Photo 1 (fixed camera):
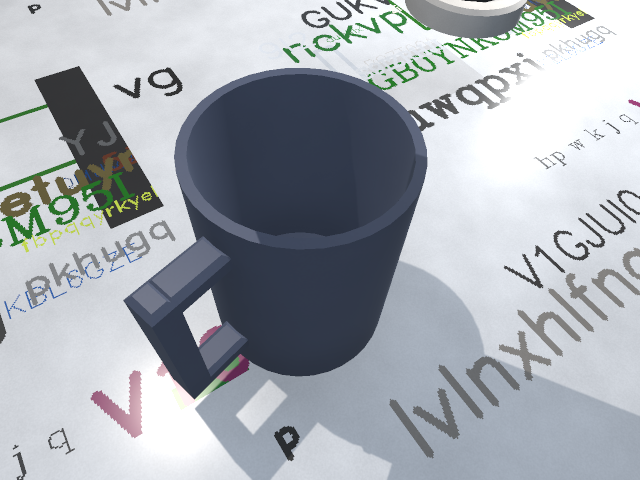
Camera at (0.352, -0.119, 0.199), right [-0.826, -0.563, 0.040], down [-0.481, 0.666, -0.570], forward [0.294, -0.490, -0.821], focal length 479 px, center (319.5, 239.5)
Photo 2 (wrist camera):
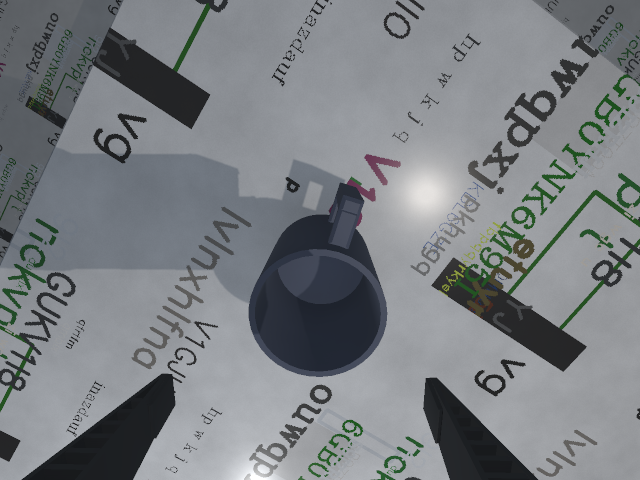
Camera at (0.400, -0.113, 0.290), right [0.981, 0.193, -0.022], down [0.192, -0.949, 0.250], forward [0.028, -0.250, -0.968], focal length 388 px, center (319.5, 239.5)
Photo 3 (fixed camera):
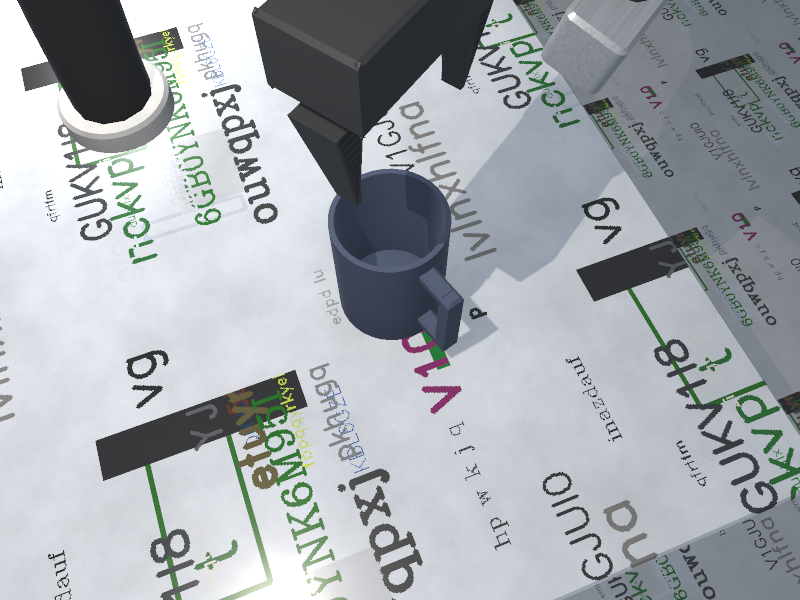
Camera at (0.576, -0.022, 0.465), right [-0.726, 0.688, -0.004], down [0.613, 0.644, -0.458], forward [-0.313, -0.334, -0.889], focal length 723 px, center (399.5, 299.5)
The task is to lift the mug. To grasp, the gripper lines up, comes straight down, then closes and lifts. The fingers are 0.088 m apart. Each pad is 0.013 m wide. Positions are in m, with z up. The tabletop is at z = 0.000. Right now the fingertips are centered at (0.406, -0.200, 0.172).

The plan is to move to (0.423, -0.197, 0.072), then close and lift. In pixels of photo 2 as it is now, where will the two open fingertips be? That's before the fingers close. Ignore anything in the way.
(266, 288) and (413, 289)

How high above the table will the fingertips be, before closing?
0.072 m

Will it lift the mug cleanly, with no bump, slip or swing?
No

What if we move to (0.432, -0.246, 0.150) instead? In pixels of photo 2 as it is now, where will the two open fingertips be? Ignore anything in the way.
(241, 460) and (442, 464)

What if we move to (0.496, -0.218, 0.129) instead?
(391, 400) and (577, 403)

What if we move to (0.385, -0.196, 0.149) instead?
(145, 337) and (362, 339)
